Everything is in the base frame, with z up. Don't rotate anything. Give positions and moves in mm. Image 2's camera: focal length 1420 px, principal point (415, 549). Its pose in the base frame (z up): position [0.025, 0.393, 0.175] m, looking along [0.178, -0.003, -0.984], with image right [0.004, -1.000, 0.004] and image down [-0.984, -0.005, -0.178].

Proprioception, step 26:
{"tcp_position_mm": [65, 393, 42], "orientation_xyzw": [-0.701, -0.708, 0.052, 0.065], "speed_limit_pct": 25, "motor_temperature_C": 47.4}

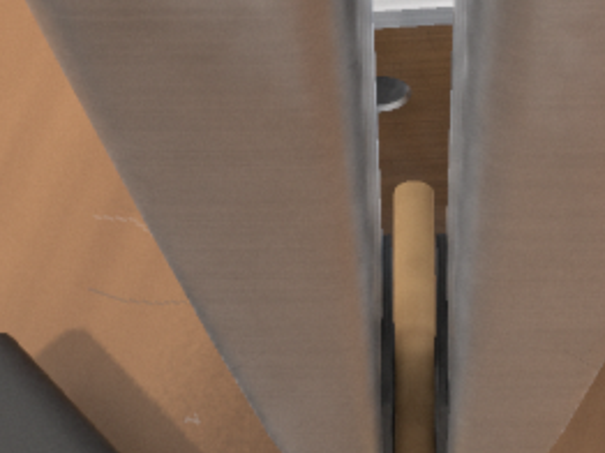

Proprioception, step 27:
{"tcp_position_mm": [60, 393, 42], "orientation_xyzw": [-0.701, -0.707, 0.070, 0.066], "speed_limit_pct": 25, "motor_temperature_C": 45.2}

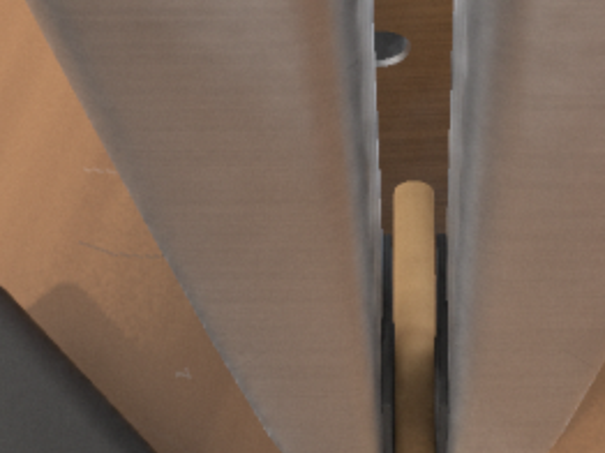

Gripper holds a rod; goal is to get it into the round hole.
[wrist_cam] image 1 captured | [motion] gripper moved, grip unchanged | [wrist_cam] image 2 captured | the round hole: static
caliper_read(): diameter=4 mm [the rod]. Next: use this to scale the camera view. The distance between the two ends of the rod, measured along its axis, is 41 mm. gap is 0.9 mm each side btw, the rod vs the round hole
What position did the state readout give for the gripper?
[60, 393, 42]
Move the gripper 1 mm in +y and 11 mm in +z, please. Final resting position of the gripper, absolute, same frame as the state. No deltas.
[60, 394, 53]
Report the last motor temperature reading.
45.2 C
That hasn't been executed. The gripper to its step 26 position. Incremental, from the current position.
[5, 0, 0]
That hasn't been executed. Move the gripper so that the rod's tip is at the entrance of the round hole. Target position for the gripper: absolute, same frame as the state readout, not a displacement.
[71, 397, 50]
